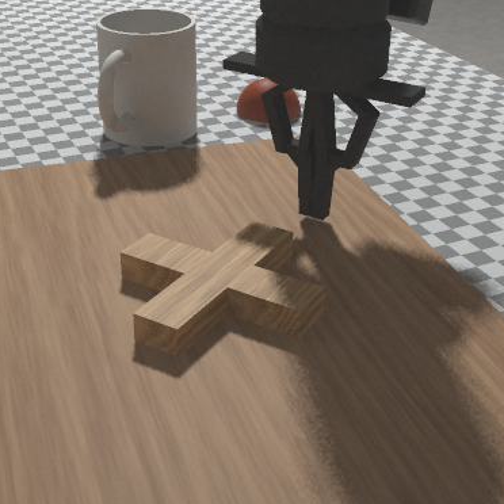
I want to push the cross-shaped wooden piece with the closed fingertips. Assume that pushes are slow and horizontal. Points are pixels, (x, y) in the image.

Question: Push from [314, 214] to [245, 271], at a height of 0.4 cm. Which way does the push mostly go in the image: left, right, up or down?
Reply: left

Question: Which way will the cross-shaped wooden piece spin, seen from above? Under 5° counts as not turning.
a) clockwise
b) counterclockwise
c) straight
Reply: c
